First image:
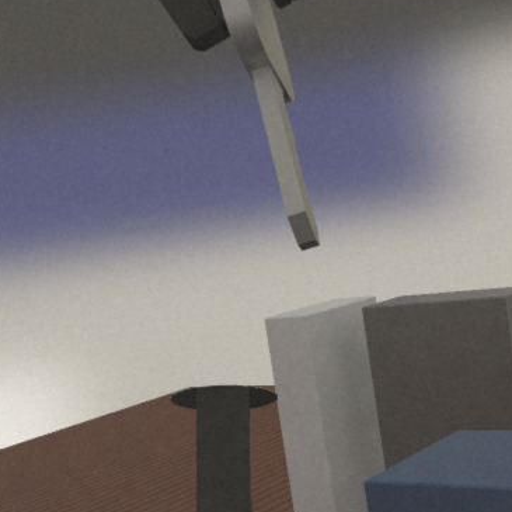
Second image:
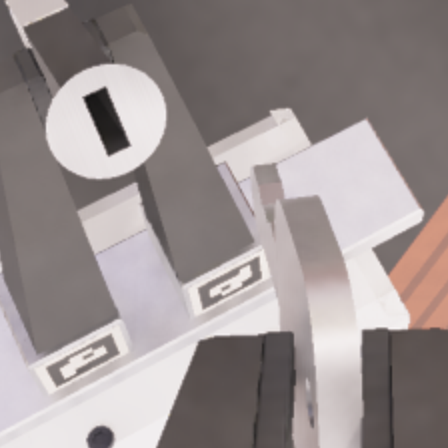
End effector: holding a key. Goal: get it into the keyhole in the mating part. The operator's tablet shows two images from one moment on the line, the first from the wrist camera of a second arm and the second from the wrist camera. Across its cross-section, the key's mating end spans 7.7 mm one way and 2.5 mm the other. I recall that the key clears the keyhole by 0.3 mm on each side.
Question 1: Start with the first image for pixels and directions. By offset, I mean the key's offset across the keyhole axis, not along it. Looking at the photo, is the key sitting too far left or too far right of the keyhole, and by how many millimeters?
Too far right, 11 mm
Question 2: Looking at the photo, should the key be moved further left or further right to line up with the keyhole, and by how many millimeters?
Further left, 11 mm
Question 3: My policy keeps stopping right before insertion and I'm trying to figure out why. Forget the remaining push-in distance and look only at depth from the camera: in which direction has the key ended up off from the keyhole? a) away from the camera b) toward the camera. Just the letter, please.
b
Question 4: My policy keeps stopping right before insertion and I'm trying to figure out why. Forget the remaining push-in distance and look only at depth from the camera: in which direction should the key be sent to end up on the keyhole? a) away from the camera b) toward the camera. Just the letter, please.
a
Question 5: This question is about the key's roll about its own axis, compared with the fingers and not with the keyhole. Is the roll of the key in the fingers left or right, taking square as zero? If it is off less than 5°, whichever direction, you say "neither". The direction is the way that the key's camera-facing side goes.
neither
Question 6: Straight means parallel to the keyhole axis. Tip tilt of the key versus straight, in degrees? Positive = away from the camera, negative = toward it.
-2°
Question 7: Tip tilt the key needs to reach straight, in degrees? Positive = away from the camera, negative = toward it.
+2°
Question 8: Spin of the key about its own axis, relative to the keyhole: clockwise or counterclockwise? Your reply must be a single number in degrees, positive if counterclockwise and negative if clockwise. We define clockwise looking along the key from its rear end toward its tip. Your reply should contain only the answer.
-17
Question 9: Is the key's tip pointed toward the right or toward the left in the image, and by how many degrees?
Toward the right, 11°
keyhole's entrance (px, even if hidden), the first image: [224, 398]
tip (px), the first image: [309, 245]
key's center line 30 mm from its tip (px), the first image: [260, 51]
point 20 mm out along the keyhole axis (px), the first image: [223, 252]
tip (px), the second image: [261, 175]
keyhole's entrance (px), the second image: [106, 121]
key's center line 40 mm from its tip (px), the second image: [324, 377]
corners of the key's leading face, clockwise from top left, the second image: [249, 166], [272, 164], [273, 183], [250, 186]
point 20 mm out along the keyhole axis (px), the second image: [150, 186]
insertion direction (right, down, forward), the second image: [-0.44, -0.22, 0.87]
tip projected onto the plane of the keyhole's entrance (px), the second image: [212, 118]
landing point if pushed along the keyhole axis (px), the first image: [314, 386]
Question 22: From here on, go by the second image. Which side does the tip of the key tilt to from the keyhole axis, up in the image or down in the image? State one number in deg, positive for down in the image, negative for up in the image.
-2
